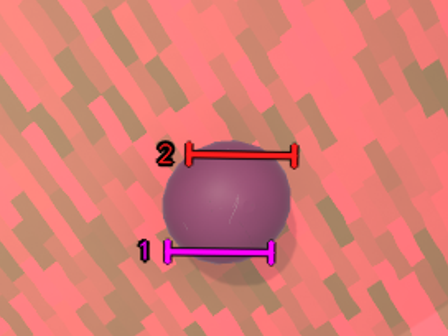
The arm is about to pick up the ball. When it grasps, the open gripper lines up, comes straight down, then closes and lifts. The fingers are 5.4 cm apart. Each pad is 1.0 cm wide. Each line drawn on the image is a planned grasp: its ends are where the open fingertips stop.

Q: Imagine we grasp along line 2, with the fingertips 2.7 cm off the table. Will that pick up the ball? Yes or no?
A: No
